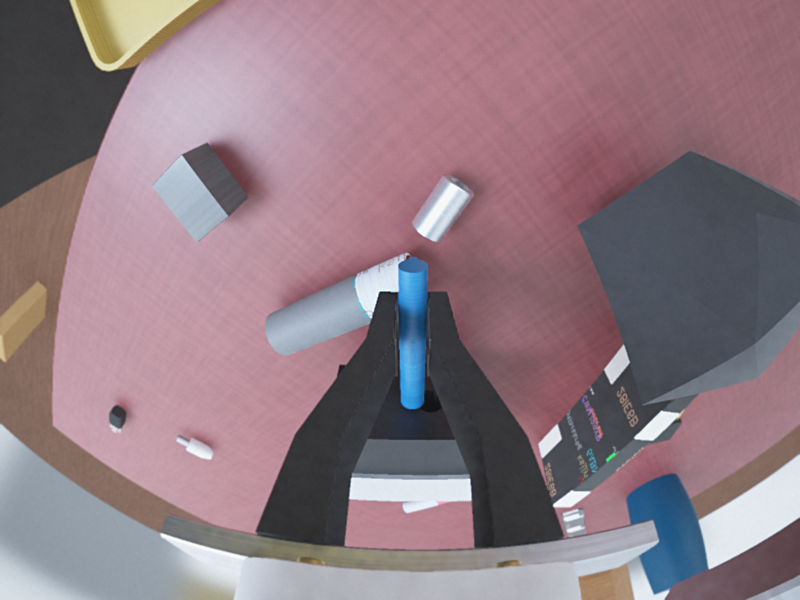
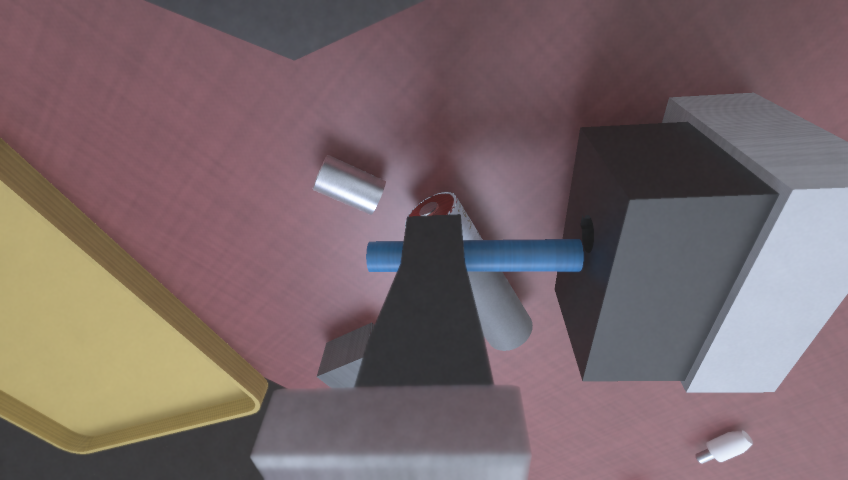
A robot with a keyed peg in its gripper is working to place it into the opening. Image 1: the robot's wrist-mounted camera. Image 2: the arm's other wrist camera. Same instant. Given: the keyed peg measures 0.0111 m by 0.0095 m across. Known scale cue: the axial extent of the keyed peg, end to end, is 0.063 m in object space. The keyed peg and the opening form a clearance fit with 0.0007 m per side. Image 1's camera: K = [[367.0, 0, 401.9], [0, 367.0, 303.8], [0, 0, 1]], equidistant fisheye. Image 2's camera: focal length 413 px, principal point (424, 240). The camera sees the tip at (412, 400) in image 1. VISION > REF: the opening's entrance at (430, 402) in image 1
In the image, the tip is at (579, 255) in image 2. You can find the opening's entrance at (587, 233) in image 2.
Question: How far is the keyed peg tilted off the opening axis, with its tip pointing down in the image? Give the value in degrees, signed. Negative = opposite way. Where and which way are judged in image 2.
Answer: +1
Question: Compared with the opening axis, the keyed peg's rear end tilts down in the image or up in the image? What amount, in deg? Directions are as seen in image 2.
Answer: up, 1°
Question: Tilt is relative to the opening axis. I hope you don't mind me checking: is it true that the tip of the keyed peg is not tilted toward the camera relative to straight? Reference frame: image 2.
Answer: No
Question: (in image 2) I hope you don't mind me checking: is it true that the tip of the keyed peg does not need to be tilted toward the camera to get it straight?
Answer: Yes
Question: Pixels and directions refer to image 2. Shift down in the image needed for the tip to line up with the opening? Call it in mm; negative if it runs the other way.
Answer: -6.0
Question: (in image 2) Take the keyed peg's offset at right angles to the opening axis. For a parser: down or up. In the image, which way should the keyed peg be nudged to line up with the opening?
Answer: up
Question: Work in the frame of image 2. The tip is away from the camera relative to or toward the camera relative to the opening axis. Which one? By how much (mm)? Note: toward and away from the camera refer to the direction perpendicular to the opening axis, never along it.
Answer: away, 4.7 mm
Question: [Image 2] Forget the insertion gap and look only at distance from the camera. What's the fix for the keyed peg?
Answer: Move it toward the camera.
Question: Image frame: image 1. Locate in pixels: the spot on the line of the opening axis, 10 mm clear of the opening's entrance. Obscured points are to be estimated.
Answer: (431, 386)
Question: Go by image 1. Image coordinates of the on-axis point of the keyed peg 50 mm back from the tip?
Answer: (412, 299)
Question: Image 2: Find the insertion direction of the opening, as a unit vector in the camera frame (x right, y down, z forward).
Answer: [1.00, -0.03, -0.08]
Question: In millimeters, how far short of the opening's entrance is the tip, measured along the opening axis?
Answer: 1.3 mm
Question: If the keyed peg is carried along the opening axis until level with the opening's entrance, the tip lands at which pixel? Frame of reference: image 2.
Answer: (583, 254)
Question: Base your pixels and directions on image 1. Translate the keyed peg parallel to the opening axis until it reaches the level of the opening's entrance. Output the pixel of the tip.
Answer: (412, 402)
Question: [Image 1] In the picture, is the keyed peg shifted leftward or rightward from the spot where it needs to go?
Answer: It's shifted leftward.
